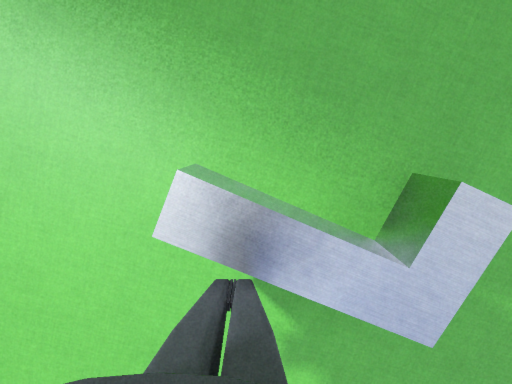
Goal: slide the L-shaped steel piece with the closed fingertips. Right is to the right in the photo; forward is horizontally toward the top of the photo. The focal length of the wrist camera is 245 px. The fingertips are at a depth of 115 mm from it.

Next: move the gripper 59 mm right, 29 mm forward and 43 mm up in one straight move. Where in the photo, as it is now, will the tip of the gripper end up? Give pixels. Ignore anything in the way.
(430, 274)

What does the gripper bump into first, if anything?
The L-shaped steel piece
